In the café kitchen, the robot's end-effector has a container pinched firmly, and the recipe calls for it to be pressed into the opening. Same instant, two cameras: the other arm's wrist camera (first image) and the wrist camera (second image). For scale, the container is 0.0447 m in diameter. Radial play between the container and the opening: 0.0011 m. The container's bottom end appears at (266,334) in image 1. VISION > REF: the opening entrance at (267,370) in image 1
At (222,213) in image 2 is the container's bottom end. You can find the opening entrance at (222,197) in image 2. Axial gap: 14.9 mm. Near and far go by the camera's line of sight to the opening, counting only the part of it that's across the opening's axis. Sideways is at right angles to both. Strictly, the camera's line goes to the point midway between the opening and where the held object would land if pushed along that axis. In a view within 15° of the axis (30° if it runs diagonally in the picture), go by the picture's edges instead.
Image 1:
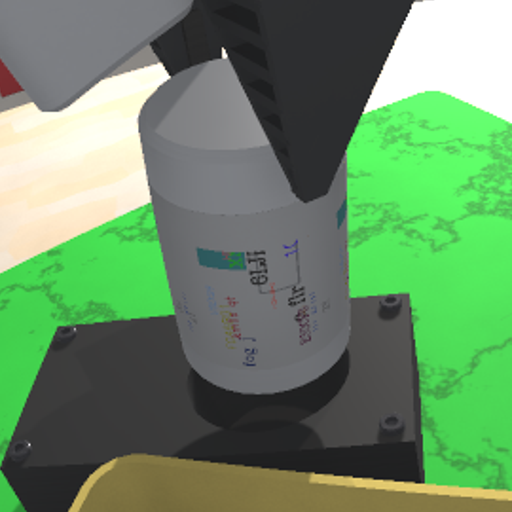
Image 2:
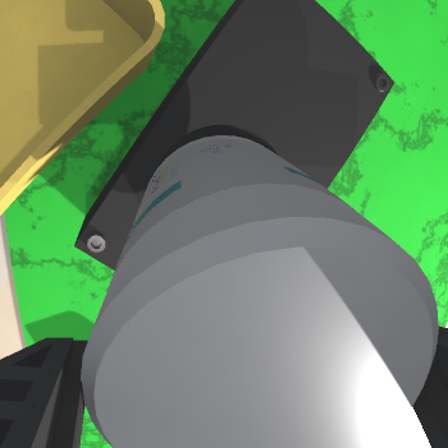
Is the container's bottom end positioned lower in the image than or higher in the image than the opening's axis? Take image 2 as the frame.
Lower
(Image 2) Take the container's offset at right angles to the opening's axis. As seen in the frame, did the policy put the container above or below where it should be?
Below
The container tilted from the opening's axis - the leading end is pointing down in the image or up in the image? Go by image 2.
Up
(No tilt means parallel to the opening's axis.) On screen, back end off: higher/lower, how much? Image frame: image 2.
Lower, 2°
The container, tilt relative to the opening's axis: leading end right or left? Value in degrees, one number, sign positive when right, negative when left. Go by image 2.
8
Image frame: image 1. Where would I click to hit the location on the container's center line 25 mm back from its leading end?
(257,262)
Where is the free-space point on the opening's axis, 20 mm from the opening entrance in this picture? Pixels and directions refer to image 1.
(252,314)
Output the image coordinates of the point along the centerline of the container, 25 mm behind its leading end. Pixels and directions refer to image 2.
(232,249)
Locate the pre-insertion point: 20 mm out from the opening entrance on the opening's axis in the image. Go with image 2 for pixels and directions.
(240,214)
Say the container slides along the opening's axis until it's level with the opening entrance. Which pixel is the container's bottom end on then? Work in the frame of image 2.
(210,201)
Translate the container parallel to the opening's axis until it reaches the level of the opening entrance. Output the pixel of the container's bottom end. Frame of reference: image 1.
(277,375)
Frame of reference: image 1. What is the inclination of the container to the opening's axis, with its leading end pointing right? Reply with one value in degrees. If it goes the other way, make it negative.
-5
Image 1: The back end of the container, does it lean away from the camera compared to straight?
No
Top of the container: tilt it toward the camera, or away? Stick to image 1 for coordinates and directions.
Away
